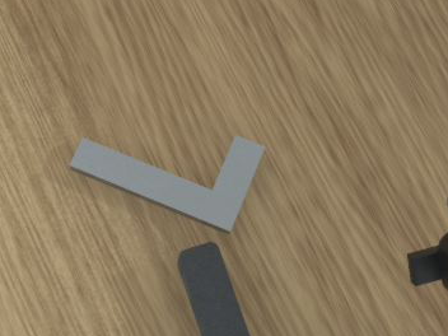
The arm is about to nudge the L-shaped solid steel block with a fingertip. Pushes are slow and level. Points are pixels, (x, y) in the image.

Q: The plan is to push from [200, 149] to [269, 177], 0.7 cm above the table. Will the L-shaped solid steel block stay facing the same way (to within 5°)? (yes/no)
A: no
